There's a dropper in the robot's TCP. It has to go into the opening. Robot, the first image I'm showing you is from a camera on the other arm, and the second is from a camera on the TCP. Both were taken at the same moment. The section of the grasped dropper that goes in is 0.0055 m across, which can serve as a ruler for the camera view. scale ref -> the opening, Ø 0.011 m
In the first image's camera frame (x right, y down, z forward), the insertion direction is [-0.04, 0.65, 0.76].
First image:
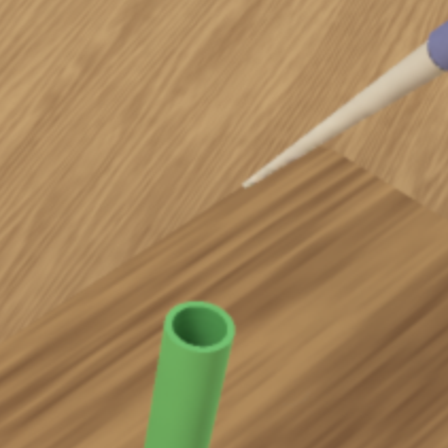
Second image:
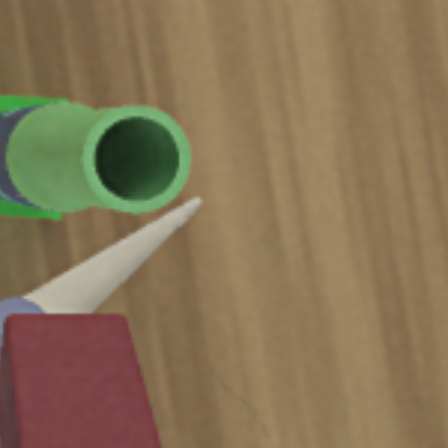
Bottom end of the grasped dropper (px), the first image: (245, 185)
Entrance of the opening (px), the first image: (199, 326)
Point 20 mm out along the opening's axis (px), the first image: (214, 252)
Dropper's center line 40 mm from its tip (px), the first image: (408, 75)
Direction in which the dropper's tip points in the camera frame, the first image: [-0.50, 0.29, 0.81]
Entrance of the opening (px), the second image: (136, 159)
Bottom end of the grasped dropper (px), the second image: (196, 202)
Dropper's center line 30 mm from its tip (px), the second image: (94, 279)
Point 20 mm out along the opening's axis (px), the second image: (169, 160)
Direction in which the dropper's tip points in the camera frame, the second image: [0.53, -0.22, 0.82]
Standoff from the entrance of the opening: 34.1 mm
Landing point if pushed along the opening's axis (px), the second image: (137, 194)
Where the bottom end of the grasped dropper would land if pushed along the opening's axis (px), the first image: (217, 317)

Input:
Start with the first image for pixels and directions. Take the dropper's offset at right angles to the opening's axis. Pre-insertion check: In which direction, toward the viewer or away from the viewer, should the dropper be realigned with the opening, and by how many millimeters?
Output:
Toward the viewer, 3.4 mm

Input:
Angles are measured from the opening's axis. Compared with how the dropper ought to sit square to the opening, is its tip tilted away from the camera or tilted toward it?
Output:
Away from the camera

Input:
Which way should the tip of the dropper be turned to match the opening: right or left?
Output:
Right

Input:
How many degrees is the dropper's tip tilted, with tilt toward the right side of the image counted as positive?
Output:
-32°

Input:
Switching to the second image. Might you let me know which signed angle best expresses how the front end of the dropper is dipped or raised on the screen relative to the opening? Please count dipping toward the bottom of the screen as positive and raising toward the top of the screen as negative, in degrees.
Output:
-13°
